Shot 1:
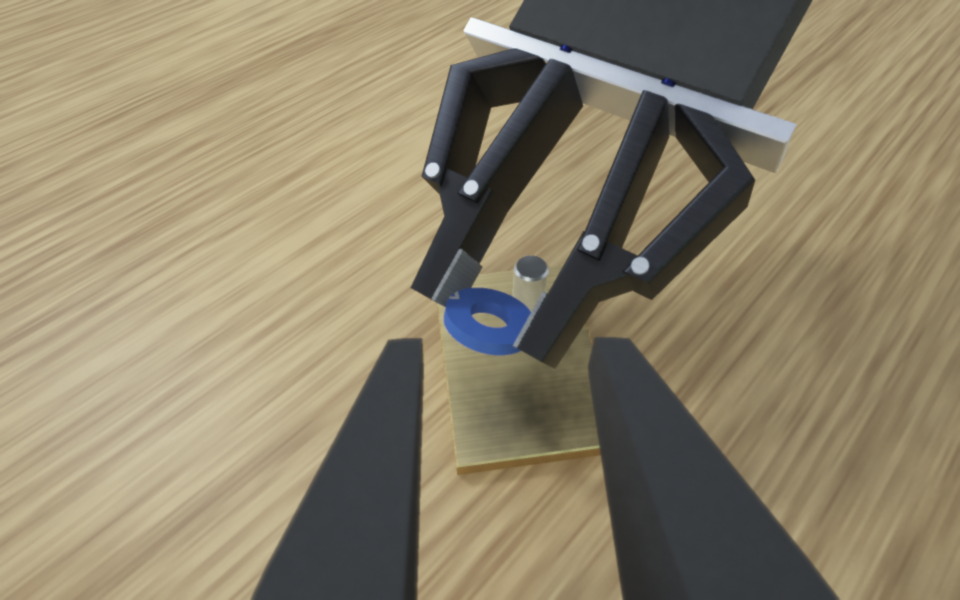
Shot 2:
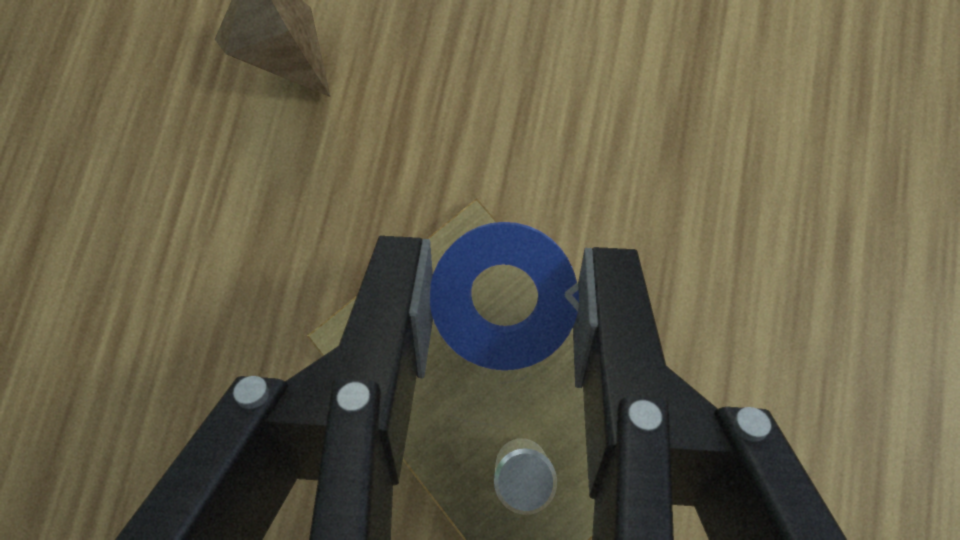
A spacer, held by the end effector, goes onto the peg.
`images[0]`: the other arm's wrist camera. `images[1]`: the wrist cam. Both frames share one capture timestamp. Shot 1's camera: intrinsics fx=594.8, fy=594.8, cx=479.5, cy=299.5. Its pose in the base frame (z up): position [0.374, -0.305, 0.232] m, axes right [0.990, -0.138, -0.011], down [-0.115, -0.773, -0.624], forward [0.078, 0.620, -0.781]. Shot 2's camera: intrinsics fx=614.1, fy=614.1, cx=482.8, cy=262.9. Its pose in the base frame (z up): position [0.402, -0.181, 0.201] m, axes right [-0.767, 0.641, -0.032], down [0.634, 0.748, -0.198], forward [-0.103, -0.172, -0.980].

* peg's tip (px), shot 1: (531, 266)
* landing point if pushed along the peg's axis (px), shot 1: (487, 343)
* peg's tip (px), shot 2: (525, 481)
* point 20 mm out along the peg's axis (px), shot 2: (529, 499)
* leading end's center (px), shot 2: (504, 293)
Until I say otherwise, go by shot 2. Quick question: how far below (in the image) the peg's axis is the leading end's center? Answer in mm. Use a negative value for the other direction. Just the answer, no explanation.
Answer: -37.0
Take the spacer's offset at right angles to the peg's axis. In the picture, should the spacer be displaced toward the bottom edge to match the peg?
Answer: Yes
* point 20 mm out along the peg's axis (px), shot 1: (534, 226)
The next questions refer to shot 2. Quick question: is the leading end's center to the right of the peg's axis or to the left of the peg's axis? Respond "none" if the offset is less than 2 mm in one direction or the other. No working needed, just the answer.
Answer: left
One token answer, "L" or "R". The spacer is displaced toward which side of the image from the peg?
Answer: L
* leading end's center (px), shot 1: (487, 325)
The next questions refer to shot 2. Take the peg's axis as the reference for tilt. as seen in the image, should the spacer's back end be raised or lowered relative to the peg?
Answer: it should be raised.
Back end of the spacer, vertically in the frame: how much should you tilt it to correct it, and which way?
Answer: 21°, up
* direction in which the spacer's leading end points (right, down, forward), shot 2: [0.08, -0.17, 0.98]
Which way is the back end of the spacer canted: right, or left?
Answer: It's canted left.
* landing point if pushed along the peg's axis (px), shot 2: (504, 300)
